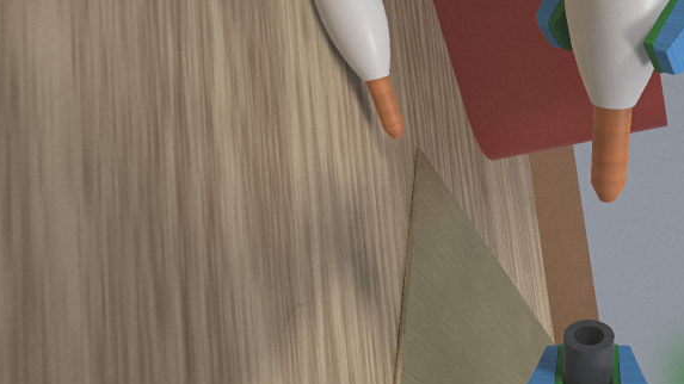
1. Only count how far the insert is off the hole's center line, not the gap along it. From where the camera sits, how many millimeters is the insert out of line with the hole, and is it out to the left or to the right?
2.0 mm, to the right
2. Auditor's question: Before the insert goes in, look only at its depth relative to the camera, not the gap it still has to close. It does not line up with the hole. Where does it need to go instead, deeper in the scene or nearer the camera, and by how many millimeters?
Deeper in the scene, 2.4 mm
